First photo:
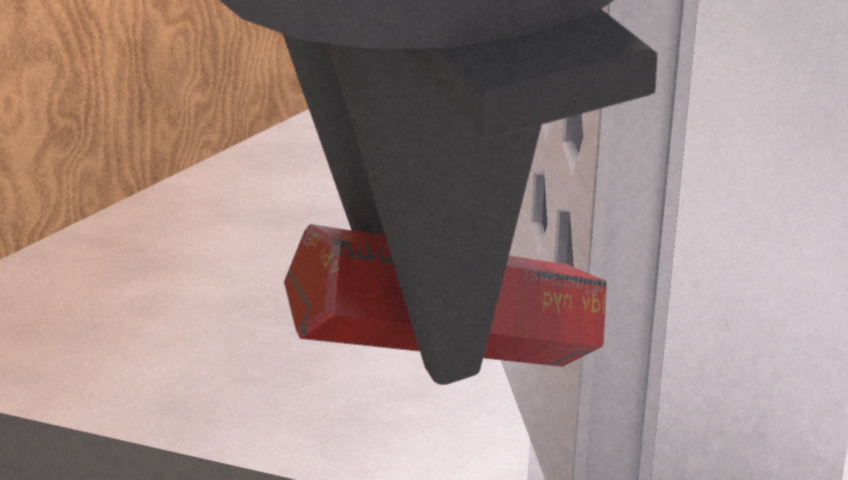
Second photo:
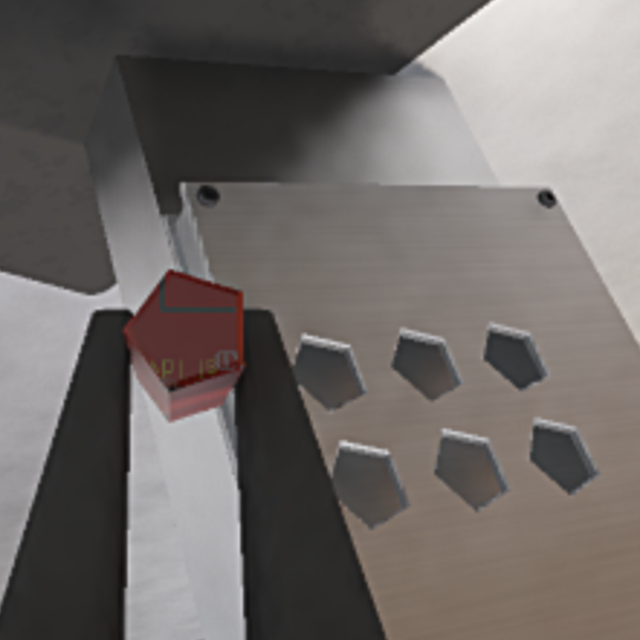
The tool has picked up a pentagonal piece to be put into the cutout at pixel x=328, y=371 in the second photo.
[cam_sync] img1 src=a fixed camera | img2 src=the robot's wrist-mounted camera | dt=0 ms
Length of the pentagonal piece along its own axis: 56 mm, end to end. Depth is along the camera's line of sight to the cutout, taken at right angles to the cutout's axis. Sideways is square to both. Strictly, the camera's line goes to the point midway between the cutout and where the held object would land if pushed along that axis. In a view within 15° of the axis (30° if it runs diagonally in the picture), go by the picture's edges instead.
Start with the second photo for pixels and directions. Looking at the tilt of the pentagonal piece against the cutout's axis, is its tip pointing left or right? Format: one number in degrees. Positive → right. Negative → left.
1

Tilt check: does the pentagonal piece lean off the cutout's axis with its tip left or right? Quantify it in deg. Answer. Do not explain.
right, 1°

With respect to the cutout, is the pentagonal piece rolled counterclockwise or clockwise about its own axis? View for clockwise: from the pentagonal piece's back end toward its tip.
clockwise

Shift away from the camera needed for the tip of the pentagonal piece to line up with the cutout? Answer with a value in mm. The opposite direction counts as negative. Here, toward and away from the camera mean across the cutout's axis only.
31.1

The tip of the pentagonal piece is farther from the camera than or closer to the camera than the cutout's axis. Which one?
closer

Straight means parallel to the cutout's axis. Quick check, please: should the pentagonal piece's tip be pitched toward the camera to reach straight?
Yes

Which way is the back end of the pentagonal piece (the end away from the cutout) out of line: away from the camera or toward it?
Toward it

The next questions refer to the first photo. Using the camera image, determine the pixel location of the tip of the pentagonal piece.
(580,315)

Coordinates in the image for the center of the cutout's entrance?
(563,250)

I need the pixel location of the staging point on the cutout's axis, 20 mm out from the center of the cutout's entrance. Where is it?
(468,250)

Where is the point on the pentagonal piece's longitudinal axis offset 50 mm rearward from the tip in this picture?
(339,283)

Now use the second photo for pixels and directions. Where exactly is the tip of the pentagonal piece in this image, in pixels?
(183,378)

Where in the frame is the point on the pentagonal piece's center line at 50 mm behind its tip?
(188,335)

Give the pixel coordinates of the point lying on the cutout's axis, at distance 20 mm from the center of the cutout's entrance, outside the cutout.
(370,328)

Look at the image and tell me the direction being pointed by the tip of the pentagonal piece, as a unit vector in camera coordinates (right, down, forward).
[0.00, 0.23, 0.97]

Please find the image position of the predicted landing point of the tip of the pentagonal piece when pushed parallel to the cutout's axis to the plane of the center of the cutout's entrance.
(176,388)

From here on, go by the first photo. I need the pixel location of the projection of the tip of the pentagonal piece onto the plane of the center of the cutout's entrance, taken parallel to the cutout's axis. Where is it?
(606,315)

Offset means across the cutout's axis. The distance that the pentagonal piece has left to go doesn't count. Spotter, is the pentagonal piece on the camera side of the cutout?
Yes

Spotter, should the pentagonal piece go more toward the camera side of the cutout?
No
